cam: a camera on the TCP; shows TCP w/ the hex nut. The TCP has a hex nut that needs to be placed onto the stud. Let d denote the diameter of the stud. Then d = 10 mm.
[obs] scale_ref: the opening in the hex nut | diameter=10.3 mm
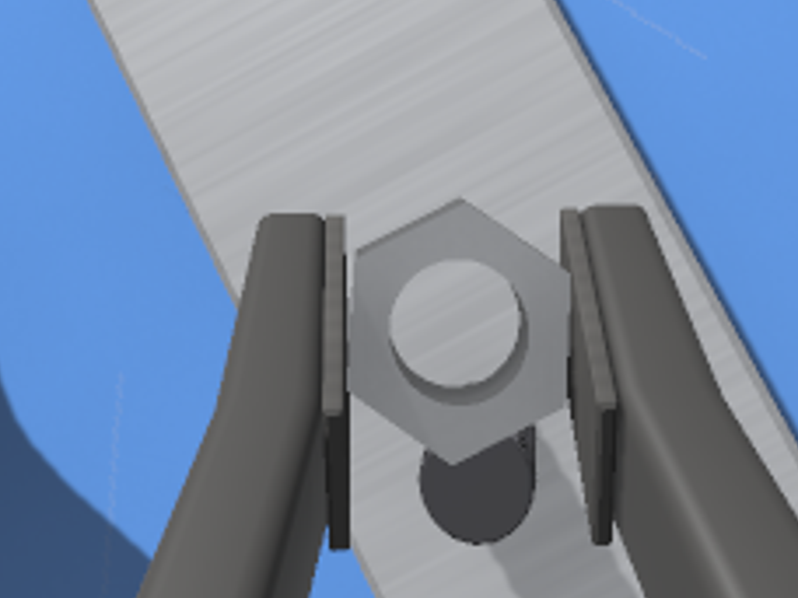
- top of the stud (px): (476, 484)
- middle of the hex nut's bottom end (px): (453, 317)
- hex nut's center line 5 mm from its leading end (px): (456, 326)
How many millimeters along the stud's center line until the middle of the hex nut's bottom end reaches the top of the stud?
Can't tell exactly when looking along the axis: probably 1 to 17 mm. A look from the side would help.
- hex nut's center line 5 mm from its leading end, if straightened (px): (450, 328)
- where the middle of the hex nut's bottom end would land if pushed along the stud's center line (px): (461, 295)
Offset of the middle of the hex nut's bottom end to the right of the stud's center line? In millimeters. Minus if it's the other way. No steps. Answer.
-1.1
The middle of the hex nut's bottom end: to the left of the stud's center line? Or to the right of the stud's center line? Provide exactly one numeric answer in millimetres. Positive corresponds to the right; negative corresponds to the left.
-1.1
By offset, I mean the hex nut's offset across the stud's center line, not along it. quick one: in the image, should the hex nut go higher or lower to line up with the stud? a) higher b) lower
b
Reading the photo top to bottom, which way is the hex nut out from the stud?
Toward the top
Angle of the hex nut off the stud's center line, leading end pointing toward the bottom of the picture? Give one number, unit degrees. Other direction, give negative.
2.1
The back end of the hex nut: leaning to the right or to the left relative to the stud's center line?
right
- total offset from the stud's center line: 15.3 mm
